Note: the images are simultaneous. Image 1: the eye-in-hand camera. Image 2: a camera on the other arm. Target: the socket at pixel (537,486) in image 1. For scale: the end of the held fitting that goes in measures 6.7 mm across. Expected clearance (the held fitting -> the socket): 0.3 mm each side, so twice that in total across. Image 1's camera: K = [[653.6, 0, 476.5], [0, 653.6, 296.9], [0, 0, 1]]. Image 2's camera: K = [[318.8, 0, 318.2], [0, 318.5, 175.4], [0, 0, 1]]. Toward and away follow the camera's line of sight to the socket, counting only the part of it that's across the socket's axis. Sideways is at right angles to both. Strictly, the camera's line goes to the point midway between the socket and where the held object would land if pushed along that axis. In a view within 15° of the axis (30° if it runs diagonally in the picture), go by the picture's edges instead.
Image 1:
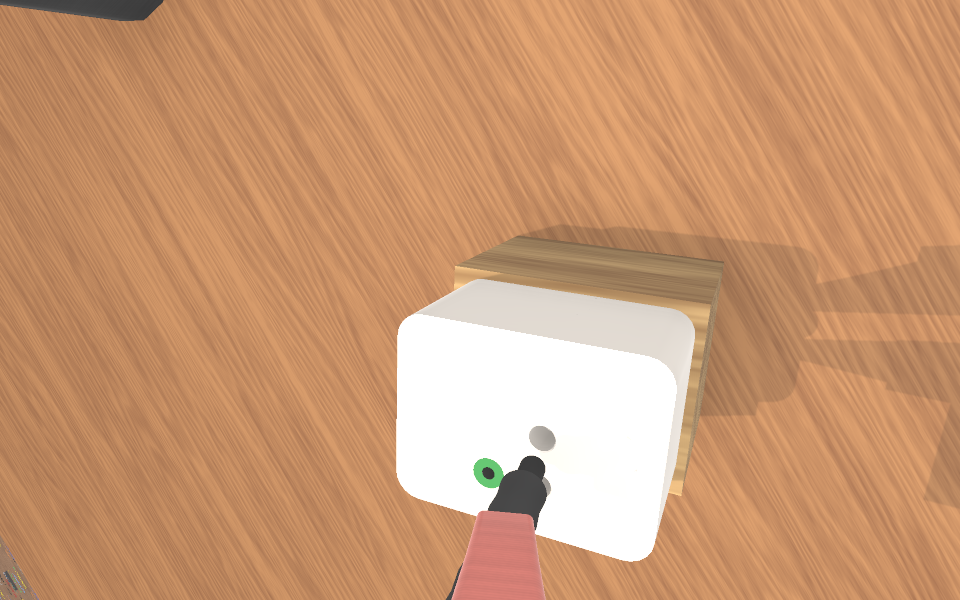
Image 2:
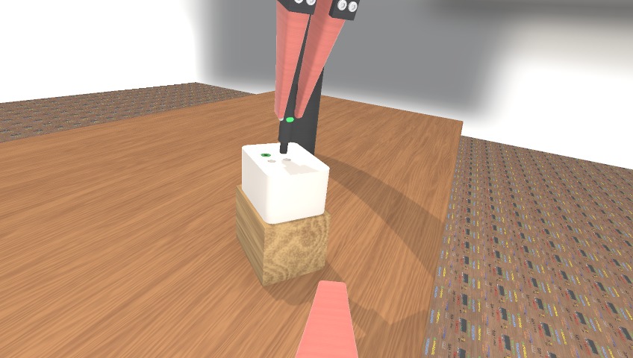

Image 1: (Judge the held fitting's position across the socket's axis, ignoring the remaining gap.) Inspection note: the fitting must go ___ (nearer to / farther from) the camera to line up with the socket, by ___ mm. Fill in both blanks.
Farther from, 9.4 mm
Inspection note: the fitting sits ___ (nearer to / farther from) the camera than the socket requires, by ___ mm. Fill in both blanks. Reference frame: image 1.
Nearer to, 9.4 mm
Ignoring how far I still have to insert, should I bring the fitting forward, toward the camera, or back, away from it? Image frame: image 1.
I should bring it back.
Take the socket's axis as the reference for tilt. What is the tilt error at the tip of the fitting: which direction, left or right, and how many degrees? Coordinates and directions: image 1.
Left, 6°
